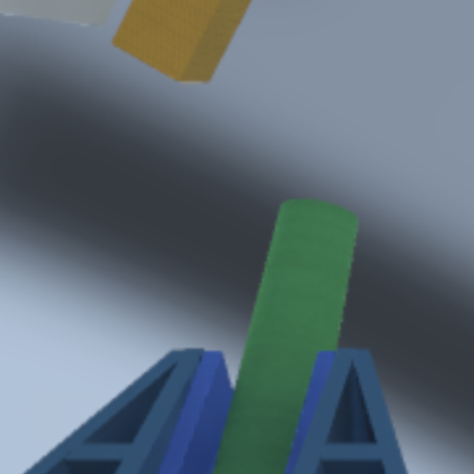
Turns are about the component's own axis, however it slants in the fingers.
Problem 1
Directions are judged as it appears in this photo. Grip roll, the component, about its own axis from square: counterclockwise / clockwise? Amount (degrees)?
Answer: clockwise, 18 degrees
